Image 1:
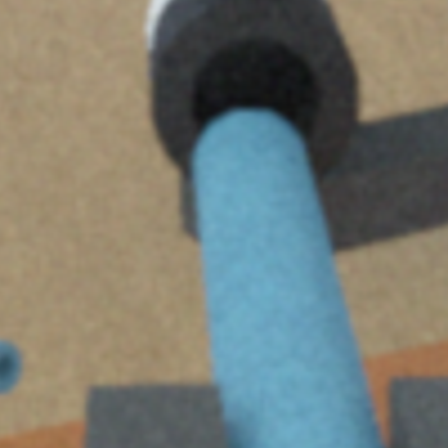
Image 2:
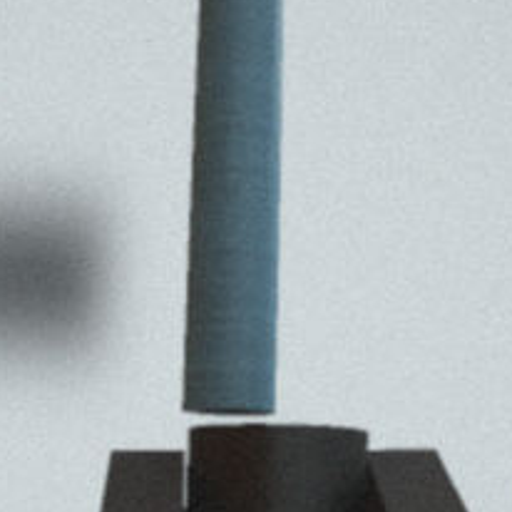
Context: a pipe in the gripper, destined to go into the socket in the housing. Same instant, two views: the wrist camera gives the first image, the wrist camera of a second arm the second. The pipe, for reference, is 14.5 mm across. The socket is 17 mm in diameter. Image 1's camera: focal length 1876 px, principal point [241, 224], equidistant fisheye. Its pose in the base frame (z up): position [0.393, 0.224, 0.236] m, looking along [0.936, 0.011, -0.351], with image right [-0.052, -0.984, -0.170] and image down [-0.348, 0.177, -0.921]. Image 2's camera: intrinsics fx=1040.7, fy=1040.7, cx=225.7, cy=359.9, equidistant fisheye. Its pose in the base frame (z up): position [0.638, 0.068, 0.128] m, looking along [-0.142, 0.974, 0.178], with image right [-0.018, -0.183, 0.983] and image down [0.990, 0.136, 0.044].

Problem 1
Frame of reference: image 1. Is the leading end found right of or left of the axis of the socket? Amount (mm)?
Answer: left, 2 mm
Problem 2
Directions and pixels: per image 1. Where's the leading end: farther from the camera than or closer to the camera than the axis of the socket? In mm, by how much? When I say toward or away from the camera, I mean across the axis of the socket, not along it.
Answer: farther, 7 mm
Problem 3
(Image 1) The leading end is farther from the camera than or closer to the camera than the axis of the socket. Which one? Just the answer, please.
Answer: farther
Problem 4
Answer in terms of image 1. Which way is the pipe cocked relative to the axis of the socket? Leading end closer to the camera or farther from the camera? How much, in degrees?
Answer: 0 degrees
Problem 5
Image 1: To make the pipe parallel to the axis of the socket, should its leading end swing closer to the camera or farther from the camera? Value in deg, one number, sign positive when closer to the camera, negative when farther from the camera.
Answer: 0
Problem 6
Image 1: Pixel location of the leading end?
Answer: [249, 164]
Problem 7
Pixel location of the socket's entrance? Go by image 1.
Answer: [255, 101]
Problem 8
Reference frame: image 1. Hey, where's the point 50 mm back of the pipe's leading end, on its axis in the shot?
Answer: [276, 310]
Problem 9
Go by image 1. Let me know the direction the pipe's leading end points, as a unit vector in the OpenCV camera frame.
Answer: [-0.05, -0.34, 0.94]
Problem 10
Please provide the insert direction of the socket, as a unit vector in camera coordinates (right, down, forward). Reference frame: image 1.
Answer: [-0.05, -0.34, 0.94]
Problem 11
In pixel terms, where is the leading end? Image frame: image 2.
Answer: [228, 412]
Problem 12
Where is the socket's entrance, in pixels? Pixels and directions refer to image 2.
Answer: [278, 430]
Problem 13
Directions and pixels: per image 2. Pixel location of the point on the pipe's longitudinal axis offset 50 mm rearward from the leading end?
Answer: [237, 107]
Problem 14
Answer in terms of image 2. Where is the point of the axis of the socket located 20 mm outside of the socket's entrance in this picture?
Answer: [280, 302]
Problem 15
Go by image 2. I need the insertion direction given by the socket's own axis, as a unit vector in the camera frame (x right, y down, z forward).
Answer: [-0.03, 0.99, -0.14]
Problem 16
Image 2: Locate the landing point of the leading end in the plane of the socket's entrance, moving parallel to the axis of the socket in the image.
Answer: [228, 430]
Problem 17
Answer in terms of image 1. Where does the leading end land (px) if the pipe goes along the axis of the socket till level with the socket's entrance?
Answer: [248, 157]
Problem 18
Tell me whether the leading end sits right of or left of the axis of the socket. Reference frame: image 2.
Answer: left
